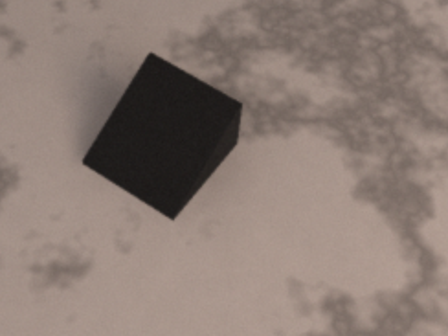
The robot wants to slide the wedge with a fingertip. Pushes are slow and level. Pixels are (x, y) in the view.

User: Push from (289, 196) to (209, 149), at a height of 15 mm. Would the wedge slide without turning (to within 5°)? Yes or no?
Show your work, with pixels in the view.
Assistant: In the view, it goes mostly left.
The center of mass is at (170, 129).
The push's line passes through the center of mass.
Pushing left, through the center of mass, slides it with almost no turn.
Answer: Yes
